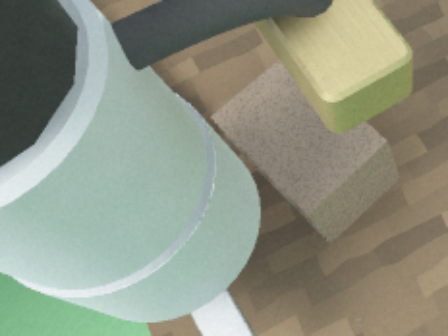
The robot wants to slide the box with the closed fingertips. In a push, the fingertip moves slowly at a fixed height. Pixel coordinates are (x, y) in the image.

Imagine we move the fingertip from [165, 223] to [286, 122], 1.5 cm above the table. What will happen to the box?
It slides, and turns clockwise by about 30° (seen from above).
